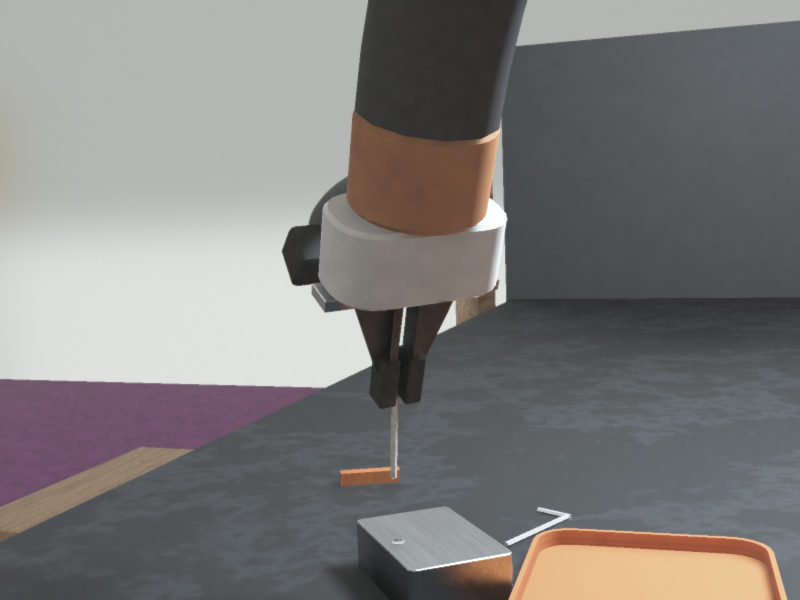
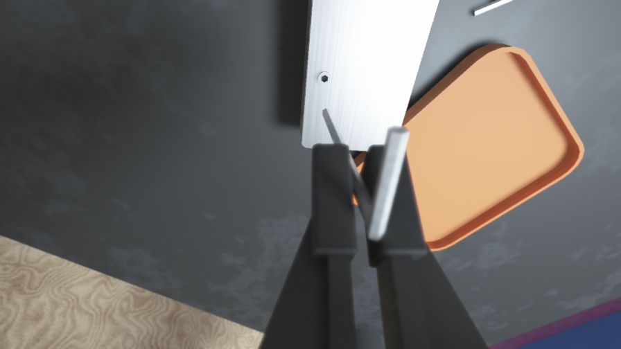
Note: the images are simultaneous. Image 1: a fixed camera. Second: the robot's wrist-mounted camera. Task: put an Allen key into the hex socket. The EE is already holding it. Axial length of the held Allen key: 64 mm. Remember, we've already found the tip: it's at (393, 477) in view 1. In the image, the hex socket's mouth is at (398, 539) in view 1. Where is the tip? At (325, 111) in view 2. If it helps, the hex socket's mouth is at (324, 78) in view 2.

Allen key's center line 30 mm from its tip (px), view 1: (394, 417)
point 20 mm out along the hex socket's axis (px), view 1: (396, 501)
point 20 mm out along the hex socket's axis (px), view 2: (329, 92)
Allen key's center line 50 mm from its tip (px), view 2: (360, 191)
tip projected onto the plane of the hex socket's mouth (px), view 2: (318, 85)
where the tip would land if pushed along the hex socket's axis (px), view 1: (396, 542)
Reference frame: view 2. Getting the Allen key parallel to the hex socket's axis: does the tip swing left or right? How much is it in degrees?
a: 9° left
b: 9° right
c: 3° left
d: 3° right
d
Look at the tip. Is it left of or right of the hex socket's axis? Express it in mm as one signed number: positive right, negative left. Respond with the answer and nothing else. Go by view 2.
-3.6
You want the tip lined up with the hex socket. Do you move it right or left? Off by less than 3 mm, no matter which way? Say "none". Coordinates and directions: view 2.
right
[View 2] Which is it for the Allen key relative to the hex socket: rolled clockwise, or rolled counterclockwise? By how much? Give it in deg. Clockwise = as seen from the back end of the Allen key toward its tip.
Can't tell exactly from this view: somewhere between 10° clockwise and 24° counterclockwise. I'd look again from closer, or from another side.
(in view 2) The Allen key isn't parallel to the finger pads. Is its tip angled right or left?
left
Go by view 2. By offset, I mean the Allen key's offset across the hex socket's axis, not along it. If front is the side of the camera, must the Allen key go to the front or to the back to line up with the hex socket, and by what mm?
To the front, 2.3 mm.
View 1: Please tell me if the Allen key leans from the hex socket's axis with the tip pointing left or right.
left
